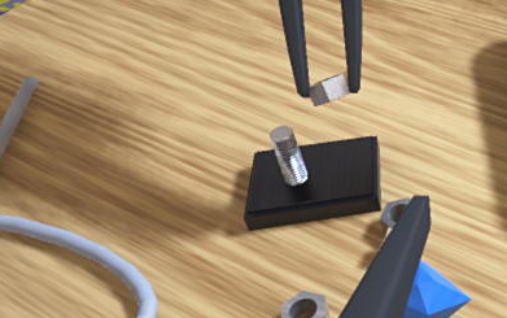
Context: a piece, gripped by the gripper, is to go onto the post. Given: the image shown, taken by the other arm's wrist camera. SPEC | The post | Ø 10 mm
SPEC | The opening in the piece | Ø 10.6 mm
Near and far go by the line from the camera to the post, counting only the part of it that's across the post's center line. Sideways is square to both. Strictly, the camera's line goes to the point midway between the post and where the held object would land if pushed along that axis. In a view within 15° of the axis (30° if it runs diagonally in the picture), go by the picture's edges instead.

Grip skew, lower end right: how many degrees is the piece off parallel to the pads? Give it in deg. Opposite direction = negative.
15.9
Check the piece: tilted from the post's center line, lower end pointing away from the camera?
No
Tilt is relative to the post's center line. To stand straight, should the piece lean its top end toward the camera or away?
toward
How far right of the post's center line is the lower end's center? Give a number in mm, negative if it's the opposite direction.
25
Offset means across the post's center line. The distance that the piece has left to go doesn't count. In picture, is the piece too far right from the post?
Yes
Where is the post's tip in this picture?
(281, 132)
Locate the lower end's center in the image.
(334, 98)
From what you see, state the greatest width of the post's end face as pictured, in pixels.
24
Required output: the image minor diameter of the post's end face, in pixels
14
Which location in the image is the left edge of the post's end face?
(269, 135)
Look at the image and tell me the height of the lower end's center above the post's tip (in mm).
14
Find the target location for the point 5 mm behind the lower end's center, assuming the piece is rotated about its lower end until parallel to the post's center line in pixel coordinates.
(332, 89)
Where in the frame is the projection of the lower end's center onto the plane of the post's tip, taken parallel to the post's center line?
(341, 123)
